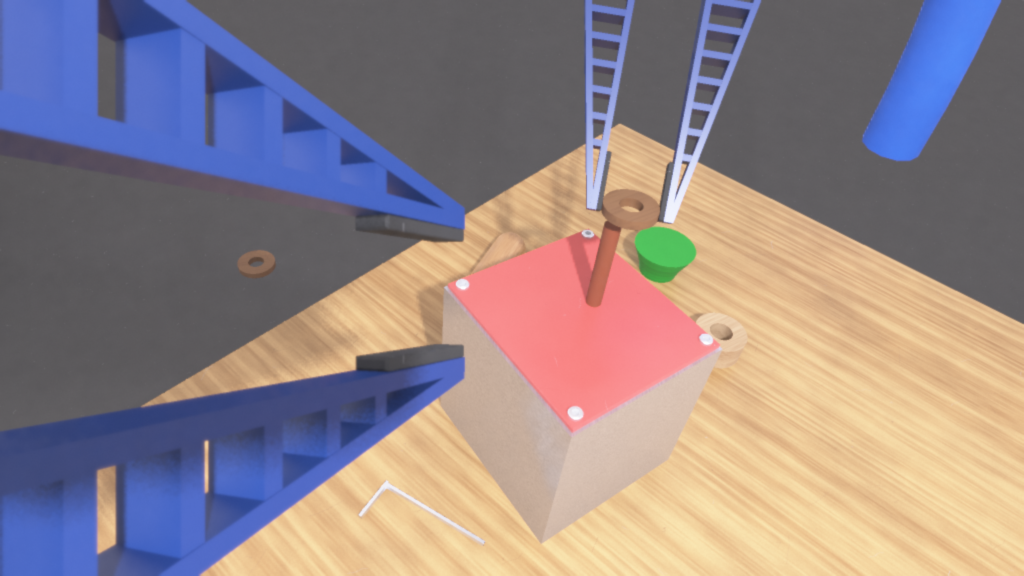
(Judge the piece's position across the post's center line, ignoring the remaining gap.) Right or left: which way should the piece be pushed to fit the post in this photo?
It should be pushed to the left.
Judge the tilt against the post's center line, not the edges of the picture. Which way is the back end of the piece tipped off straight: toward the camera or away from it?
The back end is tipped away from the camera.
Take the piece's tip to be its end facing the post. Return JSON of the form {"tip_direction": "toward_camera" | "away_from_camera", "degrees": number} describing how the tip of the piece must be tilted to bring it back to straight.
{"tip_direction": "away_from_camera", "degrees": 2}
